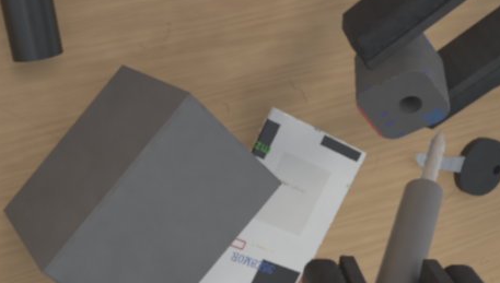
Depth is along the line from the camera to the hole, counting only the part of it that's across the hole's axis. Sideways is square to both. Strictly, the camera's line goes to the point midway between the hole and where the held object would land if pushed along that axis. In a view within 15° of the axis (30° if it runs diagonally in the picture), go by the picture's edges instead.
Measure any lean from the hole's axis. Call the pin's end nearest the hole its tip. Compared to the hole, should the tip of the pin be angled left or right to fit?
Left.

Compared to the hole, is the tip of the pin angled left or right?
Right.

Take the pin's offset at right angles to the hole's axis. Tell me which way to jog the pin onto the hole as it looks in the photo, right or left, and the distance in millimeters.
Left, 5 millimeters

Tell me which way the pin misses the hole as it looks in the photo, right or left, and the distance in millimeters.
Right, 5 millimeters

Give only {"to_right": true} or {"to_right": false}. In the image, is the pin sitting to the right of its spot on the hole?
{"to_right": true}

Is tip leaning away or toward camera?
away

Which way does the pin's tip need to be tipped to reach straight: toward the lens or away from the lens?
Toward the lens, by 9°.

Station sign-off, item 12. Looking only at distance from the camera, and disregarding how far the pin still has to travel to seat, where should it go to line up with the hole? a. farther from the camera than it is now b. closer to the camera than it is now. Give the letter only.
a

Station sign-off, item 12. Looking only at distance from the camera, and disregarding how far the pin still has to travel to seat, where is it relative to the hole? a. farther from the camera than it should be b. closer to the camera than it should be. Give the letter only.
b
